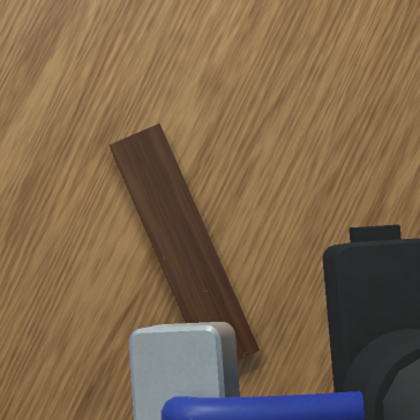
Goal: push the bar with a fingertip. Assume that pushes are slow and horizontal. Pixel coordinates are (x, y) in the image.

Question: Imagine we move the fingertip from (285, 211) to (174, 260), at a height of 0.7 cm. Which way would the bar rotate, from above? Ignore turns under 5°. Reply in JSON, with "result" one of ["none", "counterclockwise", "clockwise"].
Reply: {"result": "clockwise"}
